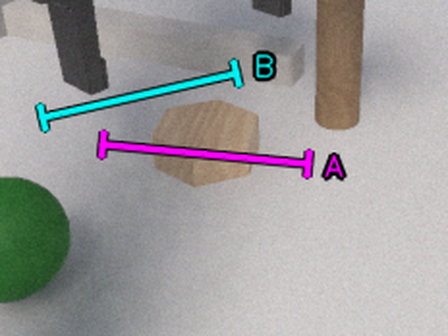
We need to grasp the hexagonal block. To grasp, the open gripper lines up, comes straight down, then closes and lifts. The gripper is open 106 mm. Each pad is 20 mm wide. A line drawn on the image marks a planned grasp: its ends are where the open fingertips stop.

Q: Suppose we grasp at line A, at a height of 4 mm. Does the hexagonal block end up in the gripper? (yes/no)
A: yes
